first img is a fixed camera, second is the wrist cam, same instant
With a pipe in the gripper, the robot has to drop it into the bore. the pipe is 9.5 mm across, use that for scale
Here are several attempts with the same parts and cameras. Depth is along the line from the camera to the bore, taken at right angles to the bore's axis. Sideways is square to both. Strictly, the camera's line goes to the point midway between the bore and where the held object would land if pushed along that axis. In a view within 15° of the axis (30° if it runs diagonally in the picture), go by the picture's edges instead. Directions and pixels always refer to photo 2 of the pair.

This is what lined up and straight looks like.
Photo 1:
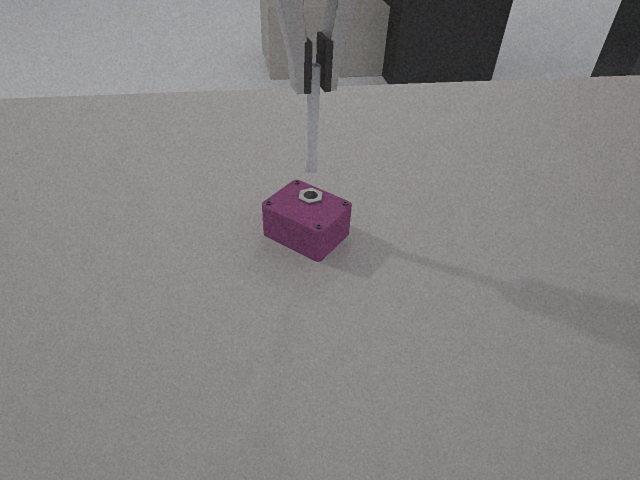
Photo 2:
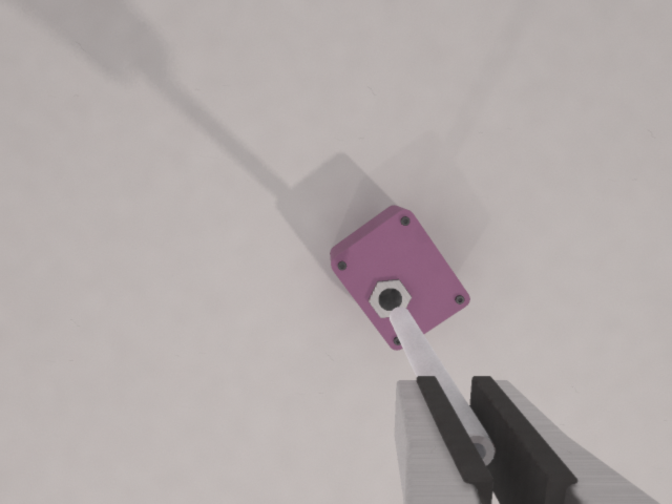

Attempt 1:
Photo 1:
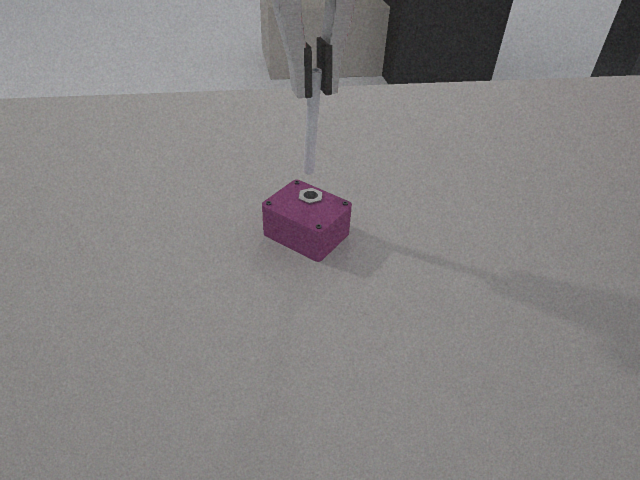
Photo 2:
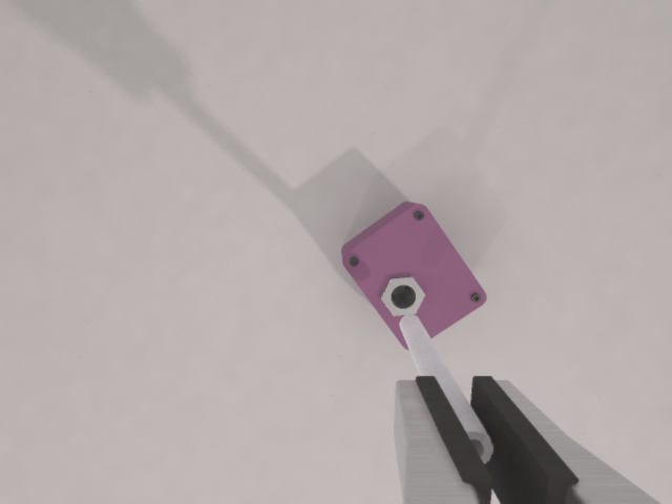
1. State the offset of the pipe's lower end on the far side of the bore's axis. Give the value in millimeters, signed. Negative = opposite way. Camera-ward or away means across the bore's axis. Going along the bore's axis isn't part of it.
6.0
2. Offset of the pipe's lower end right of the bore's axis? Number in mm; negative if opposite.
-3.8
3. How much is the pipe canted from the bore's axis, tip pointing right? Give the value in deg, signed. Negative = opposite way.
1
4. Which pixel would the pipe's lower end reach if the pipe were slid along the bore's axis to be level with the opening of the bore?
(402, 310)

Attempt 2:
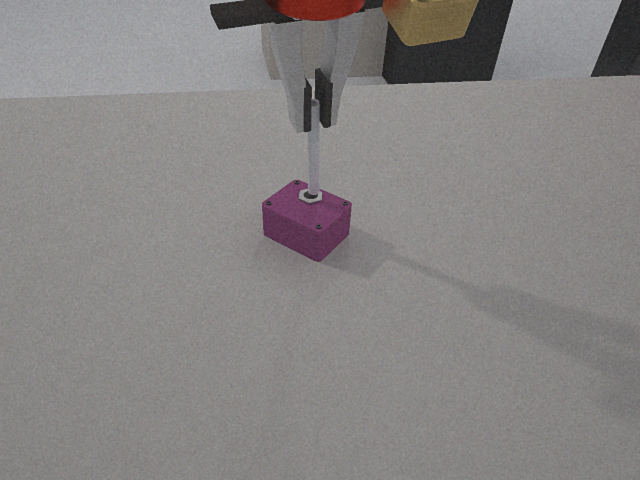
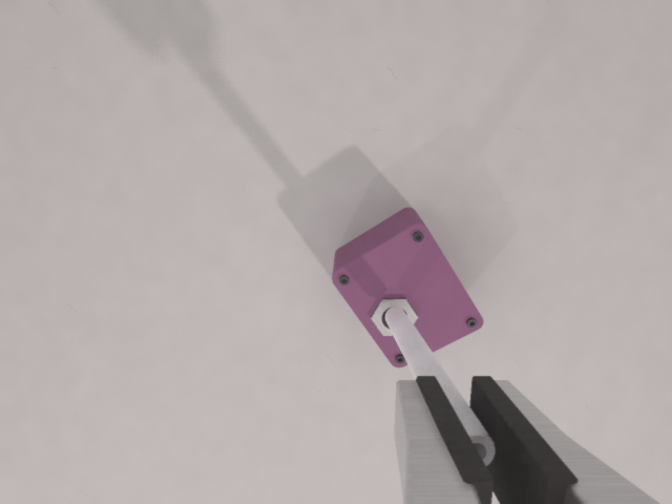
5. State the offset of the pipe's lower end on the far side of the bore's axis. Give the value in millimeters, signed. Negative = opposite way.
-5.0
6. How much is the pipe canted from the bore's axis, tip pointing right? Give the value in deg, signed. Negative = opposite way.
-7
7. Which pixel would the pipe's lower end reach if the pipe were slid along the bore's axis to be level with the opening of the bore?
(393, 309)

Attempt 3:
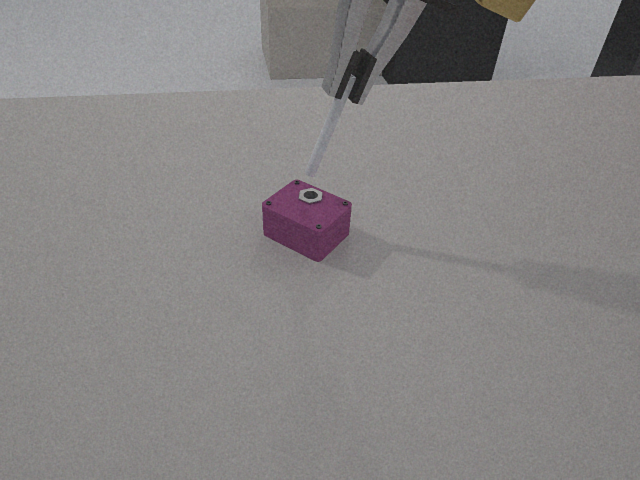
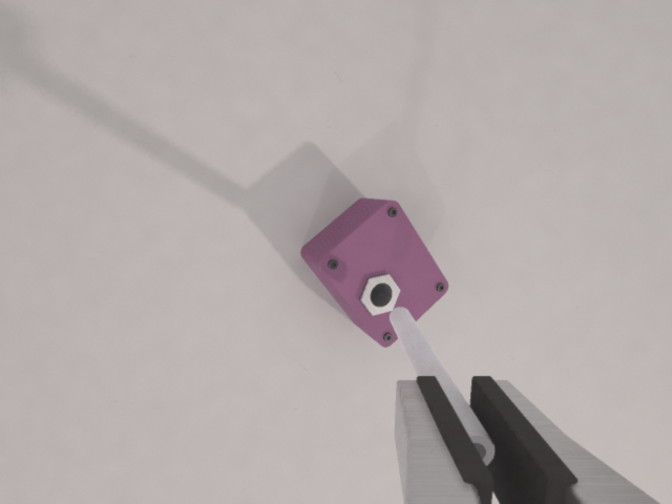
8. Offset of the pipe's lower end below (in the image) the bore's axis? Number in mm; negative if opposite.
4.4
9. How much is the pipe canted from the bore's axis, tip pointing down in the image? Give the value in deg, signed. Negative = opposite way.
-11
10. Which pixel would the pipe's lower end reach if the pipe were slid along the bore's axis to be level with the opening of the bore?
(380, 305)

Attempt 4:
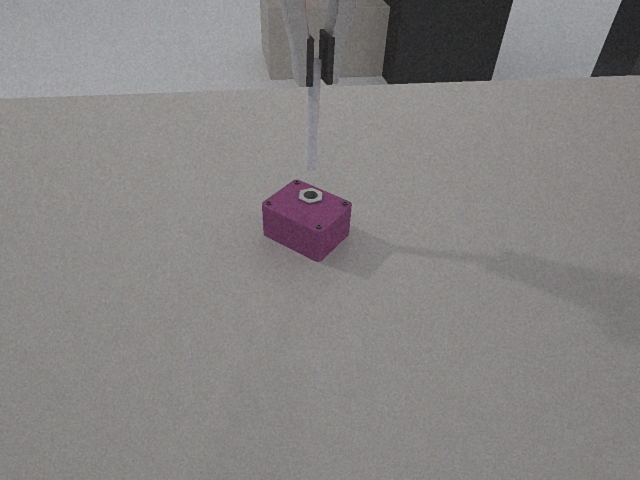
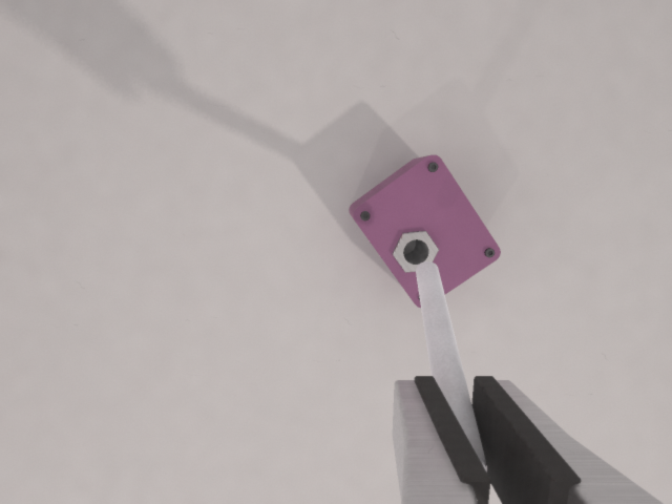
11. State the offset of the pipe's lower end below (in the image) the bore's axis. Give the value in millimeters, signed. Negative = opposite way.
3.7
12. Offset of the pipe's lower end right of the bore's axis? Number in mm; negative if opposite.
-0.6
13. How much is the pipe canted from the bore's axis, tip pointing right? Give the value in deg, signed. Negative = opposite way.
7
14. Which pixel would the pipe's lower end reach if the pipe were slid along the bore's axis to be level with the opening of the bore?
(414, 259)
